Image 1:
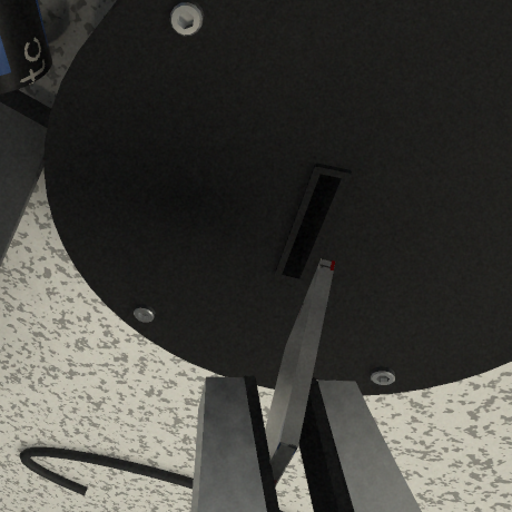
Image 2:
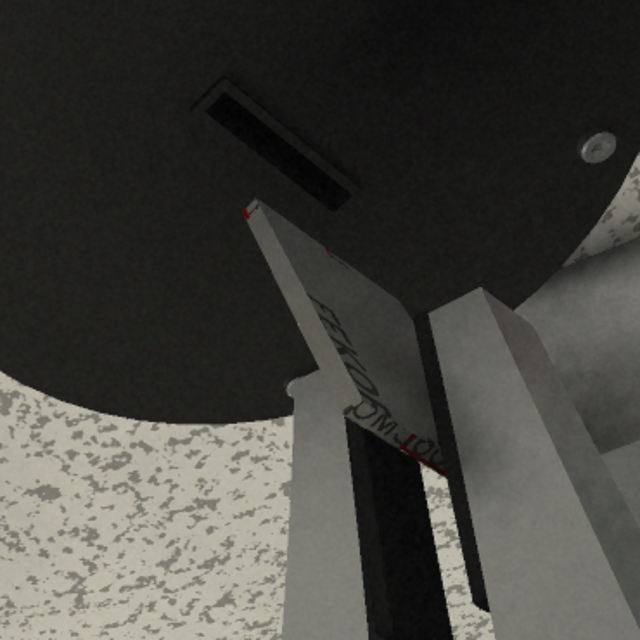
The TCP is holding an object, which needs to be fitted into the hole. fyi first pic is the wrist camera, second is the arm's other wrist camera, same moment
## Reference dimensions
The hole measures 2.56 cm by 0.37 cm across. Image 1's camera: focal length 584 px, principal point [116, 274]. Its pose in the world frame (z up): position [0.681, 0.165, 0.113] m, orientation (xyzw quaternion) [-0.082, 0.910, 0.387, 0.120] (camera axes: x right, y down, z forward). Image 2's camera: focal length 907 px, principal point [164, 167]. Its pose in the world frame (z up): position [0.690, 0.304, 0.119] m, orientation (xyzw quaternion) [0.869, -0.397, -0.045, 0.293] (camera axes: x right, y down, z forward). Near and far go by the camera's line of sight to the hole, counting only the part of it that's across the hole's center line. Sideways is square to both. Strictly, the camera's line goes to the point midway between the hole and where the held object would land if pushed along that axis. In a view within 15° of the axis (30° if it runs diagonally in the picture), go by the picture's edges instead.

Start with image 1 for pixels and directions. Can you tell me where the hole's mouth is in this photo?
[309, 230]
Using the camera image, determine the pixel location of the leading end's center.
[308, 307]
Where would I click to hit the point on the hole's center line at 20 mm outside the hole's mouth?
[301, 306]
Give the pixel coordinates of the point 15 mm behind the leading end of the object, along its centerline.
[291, 380]
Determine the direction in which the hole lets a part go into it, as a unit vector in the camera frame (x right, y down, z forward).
[0.28, -0.69, 0.67]
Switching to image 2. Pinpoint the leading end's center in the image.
[323, 257]
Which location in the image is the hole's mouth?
[282, 155]
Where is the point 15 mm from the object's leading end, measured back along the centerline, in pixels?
[372, 339]
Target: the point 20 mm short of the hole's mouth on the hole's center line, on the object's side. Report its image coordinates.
[328, 251]
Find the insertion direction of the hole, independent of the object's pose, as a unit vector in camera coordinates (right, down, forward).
[-0.15, -0.54, 0.82]
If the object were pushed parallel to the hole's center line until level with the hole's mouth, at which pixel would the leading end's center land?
[278, 161]
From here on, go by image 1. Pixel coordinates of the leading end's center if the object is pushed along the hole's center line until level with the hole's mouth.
[314, 231]
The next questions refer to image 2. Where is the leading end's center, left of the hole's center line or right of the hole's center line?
Left
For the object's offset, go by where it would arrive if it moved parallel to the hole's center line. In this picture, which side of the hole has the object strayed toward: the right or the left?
It has strayed toward the left.
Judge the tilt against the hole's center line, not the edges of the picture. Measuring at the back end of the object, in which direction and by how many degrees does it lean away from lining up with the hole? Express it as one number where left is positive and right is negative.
-3°
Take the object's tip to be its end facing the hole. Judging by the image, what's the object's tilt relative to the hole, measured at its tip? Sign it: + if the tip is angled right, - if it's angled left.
-3°
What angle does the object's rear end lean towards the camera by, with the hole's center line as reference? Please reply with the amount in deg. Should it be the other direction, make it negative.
5
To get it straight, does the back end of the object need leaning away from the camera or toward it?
Away from the camera
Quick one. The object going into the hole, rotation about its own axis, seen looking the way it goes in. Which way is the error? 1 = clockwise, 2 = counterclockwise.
2
